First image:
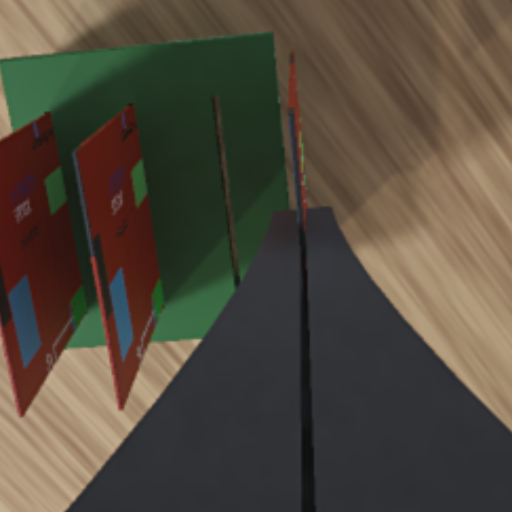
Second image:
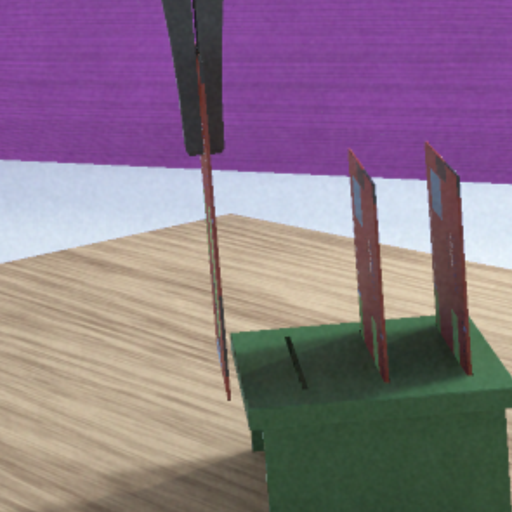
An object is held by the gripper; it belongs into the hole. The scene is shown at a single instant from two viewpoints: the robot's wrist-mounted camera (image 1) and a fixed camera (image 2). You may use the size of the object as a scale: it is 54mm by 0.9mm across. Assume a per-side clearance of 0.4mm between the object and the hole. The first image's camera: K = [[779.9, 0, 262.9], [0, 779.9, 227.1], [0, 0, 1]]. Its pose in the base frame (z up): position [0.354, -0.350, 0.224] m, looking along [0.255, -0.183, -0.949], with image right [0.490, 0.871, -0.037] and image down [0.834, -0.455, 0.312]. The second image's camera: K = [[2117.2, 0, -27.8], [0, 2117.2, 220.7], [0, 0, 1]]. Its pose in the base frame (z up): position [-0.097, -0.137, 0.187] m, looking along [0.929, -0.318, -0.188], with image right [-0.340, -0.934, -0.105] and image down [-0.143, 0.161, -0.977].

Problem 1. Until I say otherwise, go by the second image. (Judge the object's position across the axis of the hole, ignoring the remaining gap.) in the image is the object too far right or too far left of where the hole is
too far left

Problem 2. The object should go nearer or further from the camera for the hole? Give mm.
Further, 10.2 mm.

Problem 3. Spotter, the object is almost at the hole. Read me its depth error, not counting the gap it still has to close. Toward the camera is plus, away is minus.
+10.2 mm

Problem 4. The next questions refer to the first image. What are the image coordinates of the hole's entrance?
(227, 203)

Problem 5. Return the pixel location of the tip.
(302, 162)

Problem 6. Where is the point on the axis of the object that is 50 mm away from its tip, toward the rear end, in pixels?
(304, 224)

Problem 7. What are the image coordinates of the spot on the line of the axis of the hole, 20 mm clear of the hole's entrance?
(220, 227)

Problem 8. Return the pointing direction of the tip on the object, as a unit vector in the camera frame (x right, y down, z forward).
[0.04, -0.31, 0.95]

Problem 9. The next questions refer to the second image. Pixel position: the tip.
(223, 372)

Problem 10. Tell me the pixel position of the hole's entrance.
(295, 361)

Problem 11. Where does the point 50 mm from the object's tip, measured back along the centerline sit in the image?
(207, 187)

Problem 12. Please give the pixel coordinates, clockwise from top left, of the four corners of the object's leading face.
(216, 348), (220, 347), (231, 399), (227, 399)

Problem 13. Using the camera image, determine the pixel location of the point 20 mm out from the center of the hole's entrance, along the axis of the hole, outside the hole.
(290, 289)

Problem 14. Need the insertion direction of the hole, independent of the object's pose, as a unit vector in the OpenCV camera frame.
[0.10, 0.98, 0.19]

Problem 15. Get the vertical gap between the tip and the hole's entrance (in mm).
1.3 mm

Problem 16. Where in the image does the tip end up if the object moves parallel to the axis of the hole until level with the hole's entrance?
(224, 377)

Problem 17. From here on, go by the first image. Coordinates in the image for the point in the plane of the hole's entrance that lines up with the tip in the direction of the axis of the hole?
(301, 160)
